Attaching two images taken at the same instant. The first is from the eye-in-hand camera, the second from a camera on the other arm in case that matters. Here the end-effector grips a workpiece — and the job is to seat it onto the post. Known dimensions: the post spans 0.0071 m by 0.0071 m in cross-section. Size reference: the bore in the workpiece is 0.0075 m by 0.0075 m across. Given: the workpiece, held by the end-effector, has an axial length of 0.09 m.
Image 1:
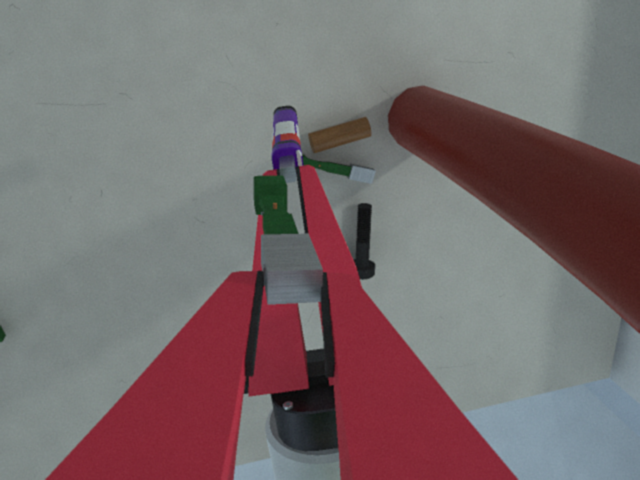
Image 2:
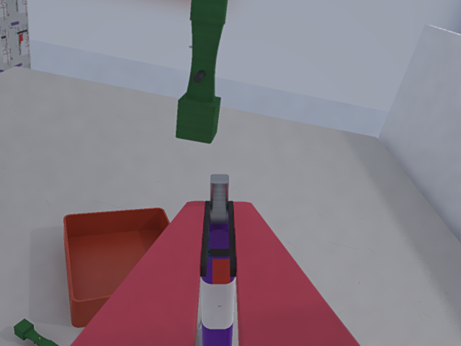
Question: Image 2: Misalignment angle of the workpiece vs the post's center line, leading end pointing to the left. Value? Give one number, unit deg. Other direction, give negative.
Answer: +6.0
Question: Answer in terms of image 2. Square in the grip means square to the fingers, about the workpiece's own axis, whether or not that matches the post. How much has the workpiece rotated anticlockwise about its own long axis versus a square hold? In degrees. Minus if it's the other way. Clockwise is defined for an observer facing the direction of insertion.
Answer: +0.3
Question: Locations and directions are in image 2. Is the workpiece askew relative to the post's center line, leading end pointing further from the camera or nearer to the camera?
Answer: nearer
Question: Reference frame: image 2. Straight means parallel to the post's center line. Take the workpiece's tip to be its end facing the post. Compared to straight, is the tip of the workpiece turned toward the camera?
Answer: Yes
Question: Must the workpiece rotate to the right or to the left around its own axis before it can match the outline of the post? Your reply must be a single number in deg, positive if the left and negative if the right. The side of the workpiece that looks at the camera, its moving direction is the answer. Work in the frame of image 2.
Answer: -9.1
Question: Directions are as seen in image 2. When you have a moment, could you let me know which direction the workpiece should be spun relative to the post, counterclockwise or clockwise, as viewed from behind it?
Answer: Counterclockwise
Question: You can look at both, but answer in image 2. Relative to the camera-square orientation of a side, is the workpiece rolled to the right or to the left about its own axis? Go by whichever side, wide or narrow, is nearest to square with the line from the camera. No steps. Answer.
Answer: left
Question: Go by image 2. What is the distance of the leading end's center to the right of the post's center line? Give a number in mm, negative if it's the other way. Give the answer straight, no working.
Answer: -8.4
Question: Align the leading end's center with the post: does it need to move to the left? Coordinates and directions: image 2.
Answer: no
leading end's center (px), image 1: x=268, y=190
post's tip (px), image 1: x=288, y=175
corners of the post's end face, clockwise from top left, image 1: x=279, y=168, x=294, y=166, x=297, y=181, x=281, y=183
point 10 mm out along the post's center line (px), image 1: x=288, y=182
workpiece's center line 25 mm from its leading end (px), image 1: x=274, y=209
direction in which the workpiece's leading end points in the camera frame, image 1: [-0.17, -0.38, 0.91]
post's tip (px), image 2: x=219, y=178
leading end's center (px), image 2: x=196, y=134
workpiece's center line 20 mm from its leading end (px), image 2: x=202, y=79
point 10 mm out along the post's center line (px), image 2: x=220, y=155
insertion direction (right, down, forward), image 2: [-0.03, 0.87, 0.49]
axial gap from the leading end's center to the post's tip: 17.7 mm
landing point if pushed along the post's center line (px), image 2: x=197, y=177
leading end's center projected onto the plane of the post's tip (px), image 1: x=269, y=177
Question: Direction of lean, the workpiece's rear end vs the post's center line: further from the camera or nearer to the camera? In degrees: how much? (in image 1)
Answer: 3.0 degrees nearer
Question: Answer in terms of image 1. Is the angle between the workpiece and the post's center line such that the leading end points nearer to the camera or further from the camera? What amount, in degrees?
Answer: 3.0 degrees further
